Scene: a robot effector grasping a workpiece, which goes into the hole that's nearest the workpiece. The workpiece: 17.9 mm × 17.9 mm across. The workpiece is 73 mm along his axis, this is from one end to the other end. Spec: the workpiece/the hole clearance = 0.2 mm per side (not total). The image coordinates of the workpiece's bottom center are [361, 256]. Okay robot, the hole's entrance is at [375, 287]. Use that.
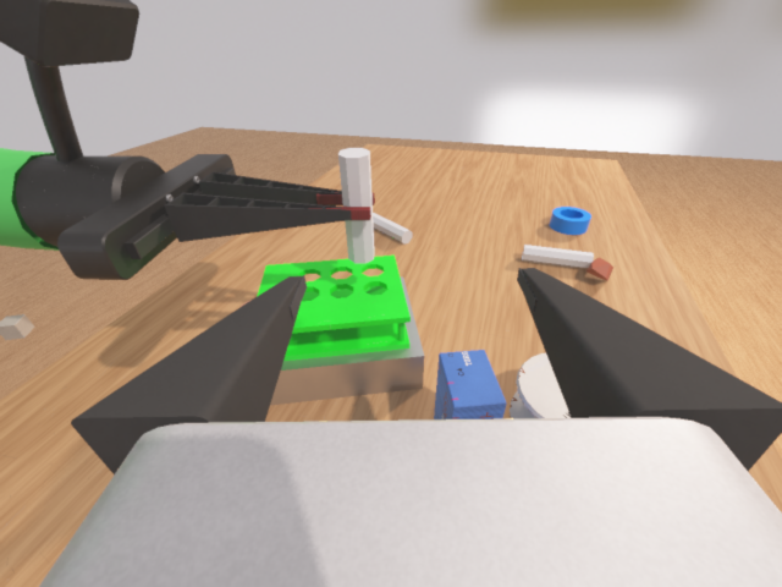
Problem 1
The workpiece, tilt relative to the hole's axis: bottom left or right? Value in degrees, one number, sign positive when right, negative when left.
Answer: 0
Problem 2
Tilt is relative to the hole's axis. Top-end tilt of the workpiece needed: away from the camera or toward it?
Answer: The top end needs tilting 3° away from the camera.
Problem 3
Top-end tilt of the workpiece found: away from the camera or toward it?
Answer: The top end is tilted 3° toward the camera.
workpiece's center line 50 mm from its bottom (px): [356, 190]
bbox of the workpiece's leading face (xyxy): [348, 249, 374, 263]
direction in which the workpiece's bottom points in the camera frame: [0.01, 0.78, 0.63]
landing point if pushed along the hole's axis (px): [364, 288]
